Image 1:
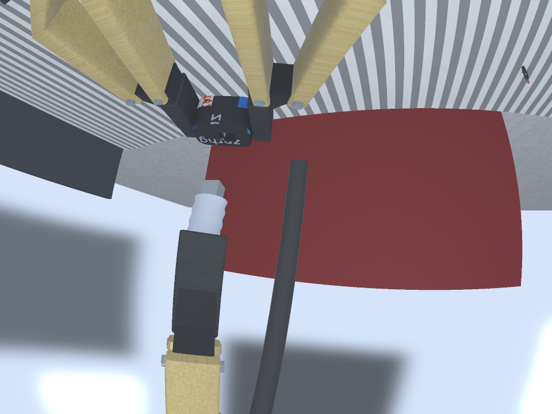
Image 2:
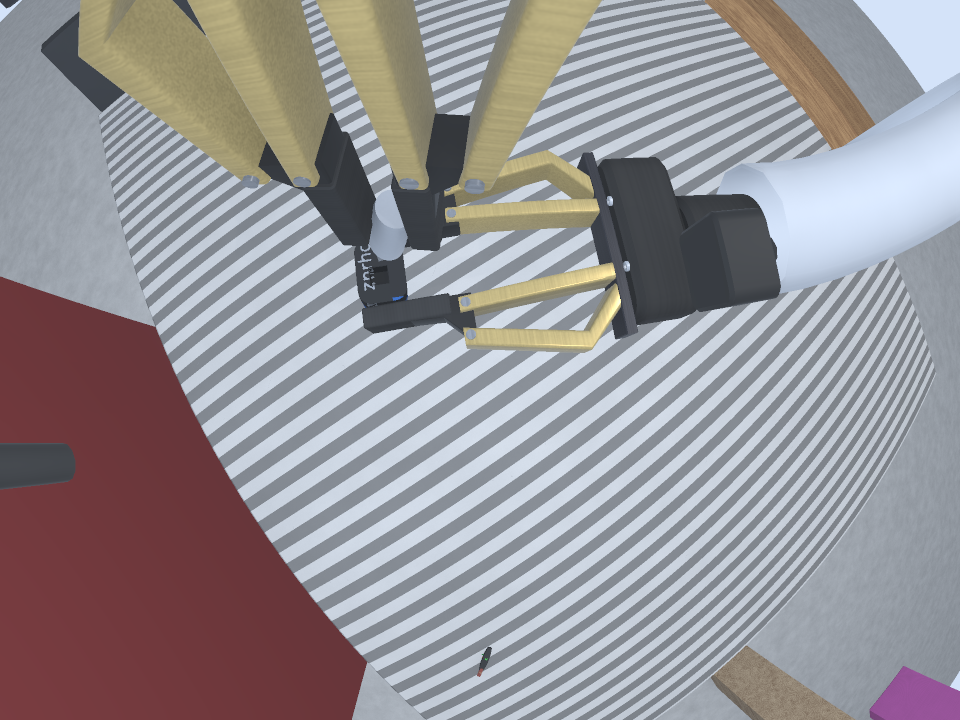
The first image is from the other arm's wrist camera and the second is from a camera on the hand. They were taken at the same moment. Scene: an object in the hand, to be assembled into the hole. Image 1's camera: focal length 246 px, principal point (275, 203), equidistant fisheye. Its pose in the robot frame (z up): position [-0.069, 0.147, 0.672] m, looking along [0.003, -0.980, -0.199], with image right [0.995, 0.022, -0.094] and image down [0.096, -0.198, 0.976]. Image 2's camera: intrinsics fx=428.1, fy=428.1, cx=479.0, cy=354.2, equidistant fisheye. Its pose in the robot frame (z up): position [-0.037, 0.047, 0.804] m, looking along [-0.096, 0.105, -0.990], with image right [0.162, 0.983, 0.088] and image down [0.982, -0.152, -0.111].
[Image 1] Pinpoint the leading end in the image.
(214, 183)

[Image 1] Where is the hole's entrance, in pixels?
(227, 137)

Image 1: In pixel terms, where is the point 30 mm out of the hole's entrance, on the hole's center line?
(218, 189)

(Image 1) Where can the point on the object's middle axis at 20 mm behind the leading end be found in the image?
(205, 222)

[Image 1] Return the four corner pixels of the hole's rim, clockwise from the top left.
(218, 132), (234, 133), (236, 141), (221, 140)

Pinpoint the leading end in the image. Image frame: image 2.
(385, 250)

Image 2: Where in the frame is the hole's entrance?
(378, 275)

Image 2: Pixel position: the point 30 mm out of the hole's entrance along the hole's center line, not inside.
(372, 252)

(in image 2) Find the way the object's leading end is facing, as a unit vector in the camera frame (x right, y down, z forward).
[-0.29, 0.17, 0.94]

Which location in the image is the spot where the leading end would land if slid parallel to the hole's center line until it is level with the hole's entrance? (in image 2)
(389, 272)

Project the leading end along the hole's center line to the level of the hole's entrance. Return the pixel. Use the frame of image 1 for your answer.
(224, 132)

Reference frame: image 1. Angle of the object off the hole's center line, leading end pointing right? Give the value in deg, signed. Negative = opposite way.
4

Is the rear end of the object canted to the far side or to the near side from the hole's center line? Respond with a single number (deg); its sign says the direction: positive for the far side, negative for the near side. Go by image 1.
-8

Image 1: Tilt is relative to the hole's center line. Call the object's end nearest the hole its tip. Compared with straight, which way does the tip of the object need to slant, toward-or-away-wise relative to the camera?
Toward the camera

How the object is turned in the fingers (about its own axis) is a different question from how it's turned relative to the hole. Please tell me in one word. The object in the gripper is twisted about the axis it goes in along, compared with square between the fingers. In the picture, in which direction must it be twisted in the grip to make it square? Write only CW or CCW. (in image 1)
CW

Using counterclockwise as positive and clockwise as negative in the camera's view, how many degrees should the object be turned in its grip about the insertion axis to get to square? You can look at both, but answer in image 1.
-27°

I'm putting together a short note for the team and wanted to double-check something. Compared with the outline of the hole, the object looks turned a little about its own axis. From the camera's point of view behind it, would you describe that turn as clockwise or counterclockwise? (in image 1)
Counterclockwise

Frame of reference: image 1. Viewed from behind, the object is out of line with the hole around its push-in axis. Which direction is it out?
Counterclockwise

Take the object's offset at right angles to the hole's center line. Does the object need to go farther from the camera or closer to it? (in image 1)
Farther from the camera, by 5 mm.

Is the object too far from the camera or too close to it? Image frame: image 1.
Too close to the camera, by 5 mm.
